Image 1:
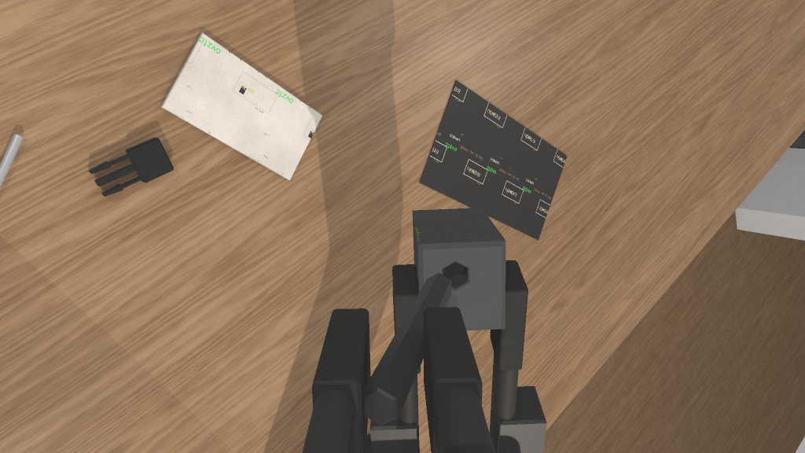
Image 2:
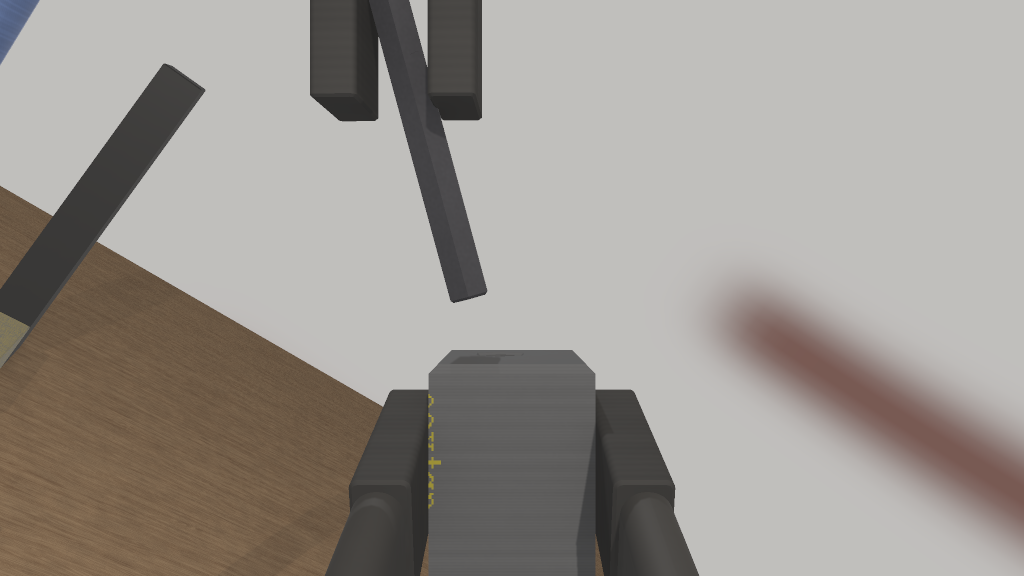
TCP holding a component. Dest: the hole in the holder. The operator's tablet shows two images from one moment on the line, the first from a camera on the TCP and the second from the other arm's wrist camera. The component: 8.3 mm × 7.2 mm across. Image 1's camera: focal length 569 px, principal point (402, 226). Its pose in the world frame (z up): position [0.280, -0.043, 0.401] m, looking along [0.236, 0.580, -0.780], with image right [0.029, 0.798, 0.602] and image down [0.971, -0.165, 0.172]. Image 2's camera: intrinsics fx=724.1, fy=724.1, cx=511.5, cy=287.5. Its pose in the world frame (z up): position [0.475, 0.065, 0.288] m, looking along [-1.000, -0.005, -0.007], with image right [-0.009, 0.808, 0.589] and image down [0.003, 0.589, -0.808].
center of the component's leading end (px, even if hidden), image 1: (439, 285)
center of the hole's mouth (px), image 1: (455, 275)
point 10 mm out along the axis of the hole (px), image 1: (459, 286)
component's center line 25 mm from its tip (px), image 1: (421, 321)
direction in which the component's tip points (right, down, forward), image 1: [0.24, -0.27, 0.93]
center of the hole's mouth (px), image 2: (500, 353)
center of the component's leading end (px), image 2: (470, 298)
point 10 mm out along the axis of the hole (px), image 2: (500, 301)
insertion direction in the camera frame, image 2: [0.00, 1.00, 0.00]
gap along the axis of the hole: 10.5 mm
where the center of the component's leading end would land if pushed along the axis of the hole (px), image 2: (470, 353)
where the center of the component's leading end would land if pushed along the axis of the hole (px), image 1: (436, 273)
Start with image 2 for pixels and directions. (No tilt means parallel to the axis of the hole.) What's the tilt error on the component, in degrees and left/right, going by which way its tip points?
15.1° right
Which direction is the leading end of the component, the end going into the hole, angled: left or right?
right
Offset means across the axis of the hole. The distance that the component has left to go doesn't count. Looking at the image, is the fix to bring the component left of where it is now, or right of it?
The fix is to bring it right.
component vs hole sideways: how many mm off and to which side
5.8 mm, left
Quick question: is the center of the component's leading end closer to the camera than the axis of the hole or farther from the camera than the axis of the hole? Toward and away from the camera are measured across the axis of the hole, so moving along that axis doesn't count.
farther
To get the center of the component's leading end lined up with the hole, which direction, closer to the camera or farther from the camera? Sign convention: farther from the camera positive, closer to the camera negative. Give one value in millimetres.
-1.1
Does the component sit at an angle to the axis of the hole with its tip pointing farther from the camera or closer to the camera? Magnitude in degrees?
1.2° farther
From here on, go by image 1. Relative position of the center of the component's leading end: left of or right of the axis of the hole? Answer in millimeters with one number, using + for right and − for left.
-5.4
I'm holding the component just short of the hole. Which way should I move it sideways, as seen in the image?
Right.
